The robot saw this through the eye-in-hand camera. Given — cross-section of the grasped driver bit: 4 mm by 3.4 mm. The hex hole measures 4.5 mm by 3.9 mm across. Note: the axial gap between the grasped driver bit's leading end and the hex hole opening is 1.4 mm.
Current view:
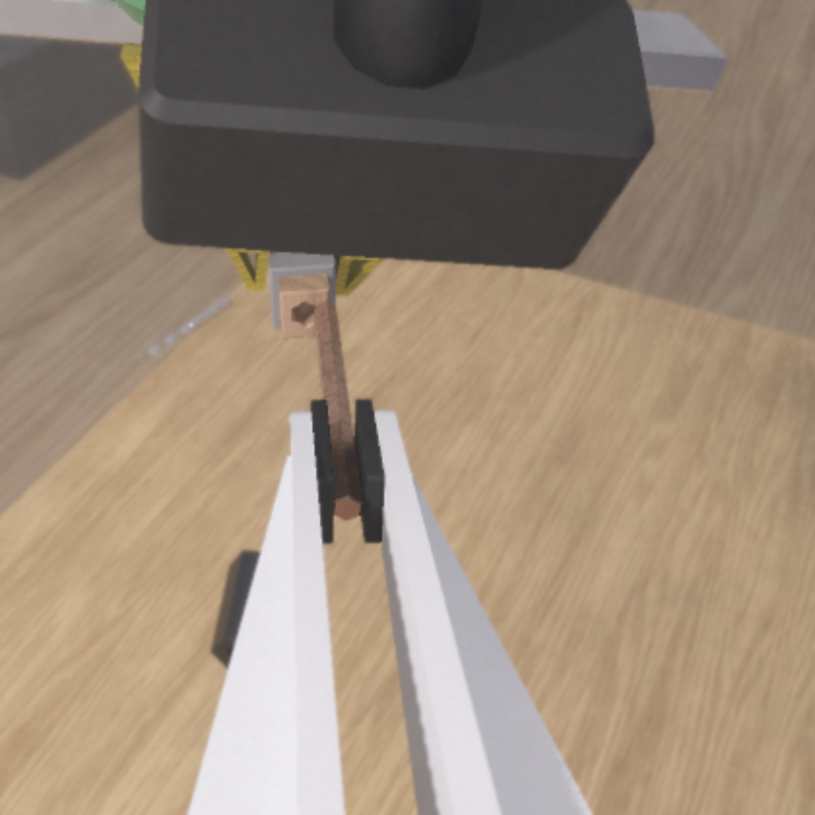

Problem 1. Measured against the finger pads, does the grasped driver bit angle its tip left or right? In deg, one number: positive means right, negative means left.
0
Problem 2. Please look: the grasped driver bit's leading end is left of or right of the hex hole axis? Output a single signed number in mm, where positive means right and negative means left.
3.3
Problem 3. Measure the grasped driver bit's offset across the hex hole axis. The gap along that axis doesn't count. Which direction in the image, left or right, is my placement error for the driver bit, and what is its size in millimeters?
Right, 3.3 mm
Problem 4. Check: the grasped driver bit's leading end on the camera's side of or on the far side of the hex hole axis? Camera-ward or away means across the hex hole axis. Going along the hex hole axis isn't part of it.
Camera's side
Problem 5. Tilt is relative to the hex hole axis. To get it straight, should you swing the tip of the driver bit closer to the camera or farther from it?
closer
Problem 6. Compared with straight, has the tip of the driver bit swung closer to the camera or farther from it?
farther
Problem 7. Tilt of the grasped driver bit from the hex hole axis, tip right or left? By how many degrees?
Right, 1°
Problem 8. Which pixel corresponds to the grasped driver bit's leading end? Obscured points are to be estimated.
(325, 310)
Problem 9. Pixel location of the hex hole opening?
(305, 315)
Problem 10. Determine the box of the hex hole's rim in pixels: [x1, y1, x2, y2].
[293, 303, 317, 326]
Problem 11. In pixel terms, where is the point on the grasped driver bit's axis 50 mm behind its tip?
(345, 493)
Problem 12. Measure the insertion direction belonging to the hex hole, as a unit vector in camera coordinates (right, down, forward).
[-0.03, -0.57, 0.82]
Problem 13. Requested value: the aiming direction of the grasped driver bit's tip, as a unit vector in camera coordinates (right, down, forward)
[-0.01, -0.54, 0.84]
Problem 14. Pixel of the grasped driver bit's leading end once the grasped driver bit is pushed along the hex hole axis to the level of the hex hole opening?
(324, 306)
